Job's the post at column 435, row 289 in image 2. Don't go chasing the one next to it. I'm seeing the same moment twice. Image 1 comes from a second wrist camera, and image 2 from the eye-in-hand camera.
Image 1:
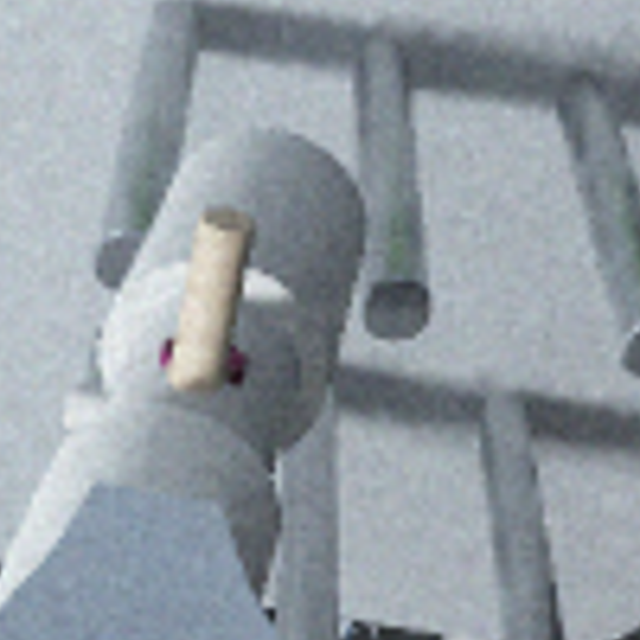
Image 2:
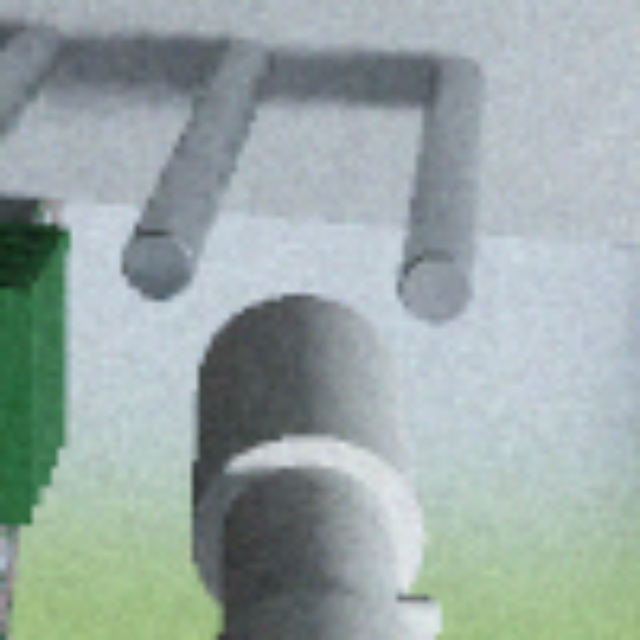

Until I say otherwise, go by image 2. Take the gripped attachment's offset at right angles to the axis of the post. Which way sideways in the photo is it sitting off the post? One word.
left
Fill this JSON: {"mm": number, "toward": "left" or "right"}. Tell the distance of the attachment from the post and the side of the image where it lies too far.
{"mm": 8, "toward": "left"}
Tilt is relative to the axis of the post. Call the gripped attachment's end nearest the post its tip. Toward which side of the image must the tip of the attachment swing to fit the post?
Right
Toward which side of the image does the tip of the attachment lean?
Left
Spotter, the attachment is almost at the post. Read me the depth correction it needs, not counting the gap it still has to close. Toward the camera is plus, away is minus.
+8 mm
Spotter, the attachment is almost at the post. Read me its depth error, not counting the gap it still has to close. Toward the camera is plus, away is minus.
-8 mm
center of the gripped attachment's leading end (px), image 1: (267, 221)
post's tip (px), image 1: (128, 263)
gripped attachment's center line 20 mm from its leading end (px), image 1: (221, 346)
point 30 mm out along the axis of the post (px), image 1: (87, 477)
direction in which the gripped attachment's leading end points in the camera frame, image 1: [0.09, -0.24, 0.97]
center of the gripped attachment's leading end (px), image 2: (298, 386)
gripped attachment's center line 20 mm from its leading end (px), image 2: (306, 519)
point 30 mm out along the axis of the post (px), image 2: (417, 479)
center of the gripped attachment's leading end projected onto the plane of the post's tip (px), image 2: (302, 368)
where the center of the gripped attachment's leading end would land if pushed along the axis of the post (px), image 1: (268, 202)
